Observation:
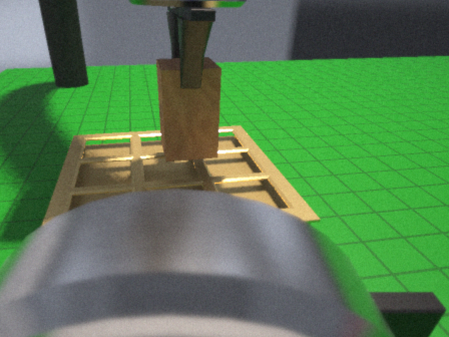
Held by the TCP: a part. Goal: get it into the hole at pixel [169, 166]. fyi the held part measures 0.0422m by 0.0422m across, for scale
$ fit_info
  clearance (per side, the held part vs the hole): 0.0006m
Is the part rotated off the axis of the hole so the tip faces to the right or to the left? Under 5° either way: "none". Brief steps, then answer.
Tip at (187, 149)
30 mm back along its center line: (187, 114)
If it were straight, that would be at (187, 114)
The difference has a component of 0.2 px to the left
At about 1.24 px/mm, that's 0.2 / 1.24 = 0.2 mm
Its back end leans asin(0.2 / 30) = 0° that way
Answer: none
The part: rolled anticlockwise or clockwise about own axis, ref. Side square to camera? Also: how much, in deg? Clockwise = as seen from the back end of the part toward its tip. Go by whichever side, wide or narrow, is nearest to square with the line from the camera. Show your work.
Across its tip, its midline runs from (163, 151) to (212, 147)
Square to the camera, that would run from (163, 149) to (212, 148)
So it's rolled about 9° anticlockwise
Answer: anticlockwise, 9°
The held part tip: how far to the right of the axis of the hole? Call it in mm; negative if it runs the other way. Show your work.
Tip at (187, 149), hole at (169, 166)
Gap along the axis ≈ 10.5 mm
Pushed straight in, it lands at (188, 160)
Its miss has a component of 18.7 px to the right
Scale that way ≈ 1.17 px/mm
Offset = 18.7 / 1.17 = 16.0 mm
Answer: 16.0
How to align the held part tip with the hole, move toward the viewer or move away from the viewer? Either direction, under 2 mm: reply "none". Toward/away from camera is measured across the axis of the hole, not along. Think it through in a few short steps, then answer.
Tip at (187, 149), hole at (169, 166)
Gap along the axis ≈ 10.5 mm
Pushed straight in, it lands at (188, 160)
Its miss has a component of 5.6 px away from the viewer
Scale that way ≈ 0.51 px/mm
Offset = 5.6 / 0.51 = 11.0 mm
Answer: toward
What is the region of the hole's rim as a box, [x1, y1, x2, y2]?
[142, 154, 199, 180]
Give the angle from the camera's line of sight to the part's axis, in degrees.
66°
